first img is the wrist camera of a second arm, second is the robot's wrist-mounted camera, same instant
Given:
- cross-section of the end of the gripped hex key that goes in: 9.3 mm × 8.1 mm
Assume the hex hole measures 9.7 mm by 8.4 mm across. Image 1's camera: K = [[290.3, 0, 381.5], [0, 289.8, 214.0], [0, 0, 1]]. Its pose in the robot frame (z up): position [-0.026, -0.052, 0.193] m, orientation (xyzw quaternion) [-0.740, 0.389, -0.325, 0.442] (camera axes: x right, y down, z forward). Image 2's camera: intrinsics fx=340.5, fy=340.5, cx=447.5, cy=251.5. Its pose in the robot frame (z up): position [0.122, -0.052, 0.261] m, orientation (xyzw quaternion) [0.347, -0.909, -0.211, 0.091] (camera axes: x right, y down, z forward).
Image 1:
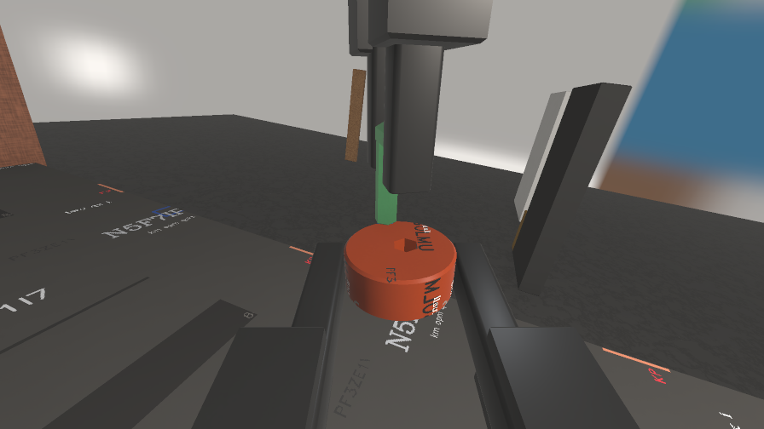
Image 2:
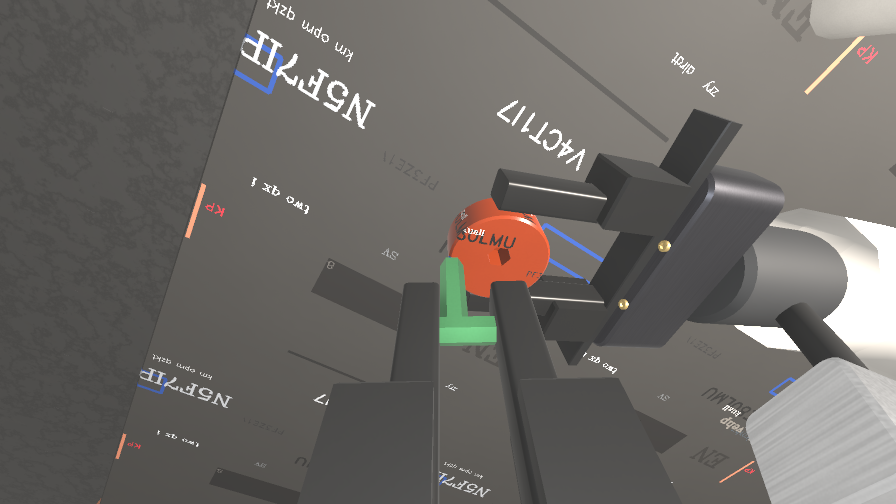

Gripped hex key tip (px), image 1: (385, 220)
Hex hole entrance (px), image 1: (405, 244)
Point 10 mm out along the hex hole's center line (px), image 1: (406, 220)
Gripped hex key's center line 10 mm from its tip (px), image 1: (386, 199)
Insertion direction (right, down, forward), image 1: [0.00, 0.90, 0.44]
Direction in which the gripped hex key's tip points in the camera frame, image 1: [-0.02, 0.91, 0.42]
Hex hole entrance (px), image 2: (499, 256)
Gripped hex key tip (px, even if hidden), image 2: (451, 265)
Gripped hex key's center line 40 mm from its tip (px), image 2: (455, 342)
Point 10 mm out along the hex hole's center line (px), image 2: (503, 272)
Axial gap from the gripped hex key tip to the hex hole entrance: 0.7 mm
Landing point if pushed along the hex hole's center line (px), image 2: (451, 263)
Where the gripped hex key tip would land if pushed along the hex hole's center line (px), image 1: (385, 222)
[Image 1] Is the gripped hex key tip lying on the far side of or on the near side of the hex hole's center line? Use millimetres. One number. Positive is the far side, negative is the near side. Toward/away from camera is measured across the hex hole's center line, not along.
+17.4
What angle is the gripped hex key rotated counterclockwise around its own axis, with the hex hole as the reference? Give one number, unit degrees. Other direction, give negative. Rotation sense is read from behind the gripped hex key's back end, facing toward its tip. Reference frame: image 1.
+13
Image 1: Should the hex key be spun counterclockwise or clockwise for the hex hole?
Clockwise
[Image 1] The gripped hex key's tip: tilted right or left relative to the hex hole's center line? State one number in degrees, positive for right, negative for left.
-1
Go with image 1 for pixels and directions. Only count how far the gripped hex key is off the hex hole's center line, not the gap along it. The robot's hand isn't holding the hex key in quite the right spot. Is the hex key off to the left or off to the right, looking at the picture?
It's off to the left.
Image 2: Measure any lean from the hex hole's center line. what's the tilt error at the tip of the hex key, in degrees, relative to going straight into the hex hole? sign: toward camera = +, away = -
-2°
